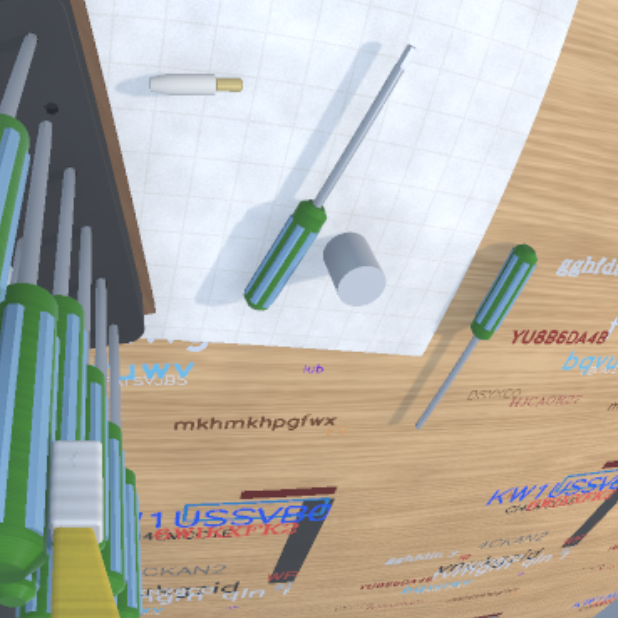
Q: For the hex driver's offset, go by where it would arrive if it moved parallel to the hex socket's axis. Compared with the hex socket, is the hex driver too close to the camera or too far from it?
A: Too close

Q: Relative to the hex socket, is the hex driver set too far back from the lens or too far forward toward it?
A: Too far forward toward the lens, 5 mm.

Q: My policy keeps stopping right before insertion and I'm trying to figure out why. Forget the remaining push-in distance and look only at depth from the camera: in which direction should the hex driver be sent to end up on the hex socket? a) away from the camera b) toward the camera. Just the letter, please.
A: a
